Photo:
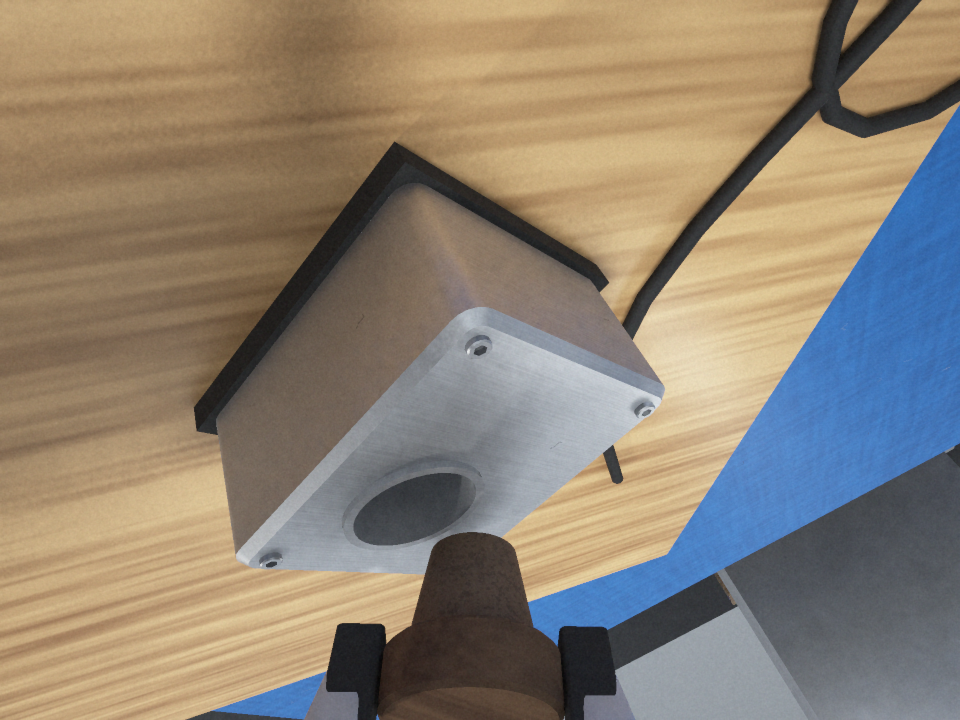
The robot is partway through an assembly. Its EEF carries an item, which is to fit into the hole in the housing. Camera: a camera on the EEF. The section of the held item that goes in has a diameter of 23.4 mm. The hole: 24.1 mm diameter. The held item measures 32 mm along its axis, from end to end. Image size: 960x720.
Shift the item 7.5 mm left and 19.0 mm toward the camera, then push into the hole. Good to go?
Not yet. Swing the item's back end 20 deg right and 10 deg away from the camera, pivoting on its leading end. Then make that move, and slide it straight in.
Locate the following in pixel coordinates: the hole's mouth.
(416, 511)
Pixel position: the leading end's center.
(473, 555)
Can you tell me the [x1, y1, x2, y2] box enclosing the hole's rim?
[353, 473, 475, 545]
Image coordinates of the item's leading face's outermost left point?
(431, 559)
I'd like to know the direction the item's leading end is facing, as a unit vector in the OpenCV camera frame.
[0.01, -0.68, 0.73]
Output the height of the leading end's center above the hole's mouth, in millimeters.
4.5 mm
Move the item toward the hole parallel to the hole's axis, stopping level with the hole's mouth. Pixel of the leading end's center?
(466, 536)
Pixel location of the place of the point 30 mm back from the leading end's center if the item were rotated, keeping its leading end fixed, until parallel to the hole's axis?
(530, 703)
